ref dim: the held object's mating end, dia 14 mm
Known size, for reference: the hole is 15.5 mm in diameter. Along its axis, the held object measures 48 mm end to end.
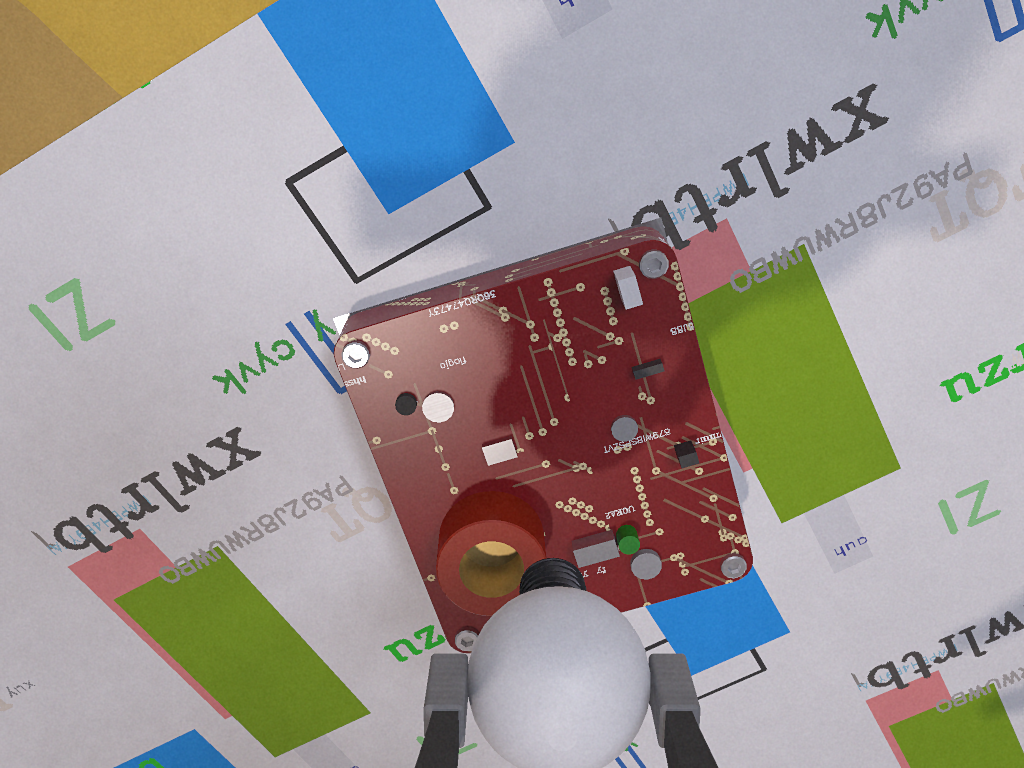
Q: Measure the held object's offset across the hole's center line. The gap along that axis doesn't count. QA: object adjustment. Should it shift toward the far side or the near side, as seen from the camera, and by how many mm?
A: Far side, 13 mm

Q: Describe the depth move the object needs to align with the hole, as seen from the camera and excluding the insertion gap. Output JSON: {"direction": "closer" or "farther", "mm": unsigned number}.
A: {"direction": "farther", "mm": 13}

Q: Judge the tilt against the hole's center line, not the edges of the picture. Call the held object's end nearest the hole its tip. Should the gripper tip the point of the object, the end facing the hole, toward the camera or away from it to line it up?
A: Toward the camera

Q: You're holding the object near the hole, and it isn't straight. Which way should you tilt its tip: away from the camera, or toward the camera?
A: toward

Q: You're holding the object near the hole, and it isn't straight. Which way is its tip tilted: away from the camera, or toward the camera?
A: away

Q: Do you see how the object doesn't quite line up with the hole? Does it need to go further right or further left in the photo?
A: It needs to go further left.
